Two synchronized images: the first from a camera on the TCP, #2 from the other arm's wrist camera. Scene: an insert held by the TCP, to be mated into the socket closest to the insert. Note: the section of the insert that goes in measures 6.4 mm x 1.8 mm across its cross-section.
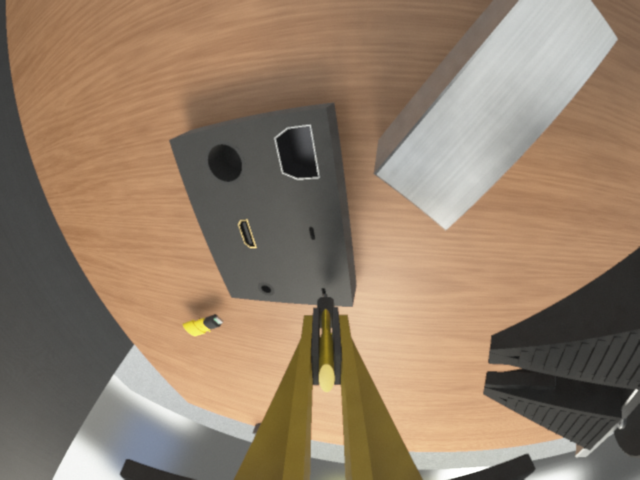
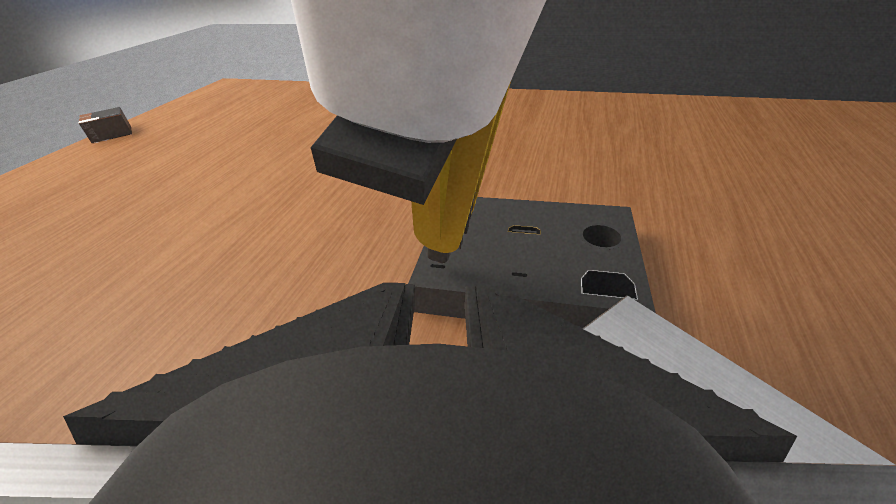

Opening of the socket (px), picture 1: [324, 292]
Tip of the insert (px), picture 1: [325, 298]
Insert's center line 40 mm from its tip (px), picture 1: [326, 361]
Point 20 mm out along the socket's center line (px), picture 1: [314, 324]
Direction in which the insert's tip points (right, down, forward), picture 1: [0.01, -0.38, 0.92]
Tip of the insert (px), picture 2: [438, 260]
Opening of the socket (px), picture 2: [437, 266]
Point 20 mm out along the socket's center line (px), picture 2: [434, 228]
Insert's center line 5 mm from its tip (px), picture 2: [438, 253]
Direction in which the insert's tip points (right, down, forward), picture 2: [-0.08, 0.57, 0.82]
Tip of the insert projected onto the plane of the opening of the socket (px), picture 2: [438, 269]
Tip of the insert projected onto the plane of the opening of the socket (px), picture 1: [327, 291]

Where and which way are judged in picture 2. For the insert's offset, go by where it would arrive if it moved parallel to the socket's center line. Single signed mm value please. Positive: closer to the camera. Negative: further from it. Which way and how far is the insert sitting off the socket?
2.2

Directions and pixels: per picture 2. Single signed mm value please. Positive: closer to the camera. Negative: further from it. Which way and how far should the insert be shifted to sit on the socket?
-2.2

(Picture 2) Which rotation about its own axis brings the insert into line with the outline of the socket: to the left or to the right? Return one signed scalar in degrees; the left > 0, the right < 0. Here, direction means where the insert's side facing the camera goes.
-6

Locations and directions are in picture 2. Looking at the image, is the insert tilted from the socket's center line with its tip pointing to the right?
No

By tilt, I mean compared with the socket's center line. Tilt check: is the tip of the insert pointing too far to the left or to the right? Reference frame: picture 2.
left

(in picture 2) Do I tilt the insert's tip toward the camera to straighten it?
Yes.

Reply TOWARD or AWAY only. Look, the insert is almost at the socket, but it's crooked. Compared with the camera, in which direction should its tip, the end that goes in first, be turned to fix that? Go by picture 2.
TOWARD

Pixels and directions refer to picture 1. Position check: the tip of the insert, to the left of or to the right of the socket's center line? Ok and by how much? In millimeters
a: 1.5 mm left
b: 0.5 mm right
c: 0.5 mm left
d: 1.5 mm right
d

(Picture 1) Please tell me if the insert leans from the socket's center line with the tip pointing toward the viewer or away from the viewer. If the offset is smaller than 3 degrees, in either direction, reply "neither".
Away

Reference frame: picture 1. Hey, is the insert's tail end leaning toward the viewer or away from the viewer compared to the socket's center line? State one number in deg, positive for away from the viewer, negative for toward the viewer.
-15
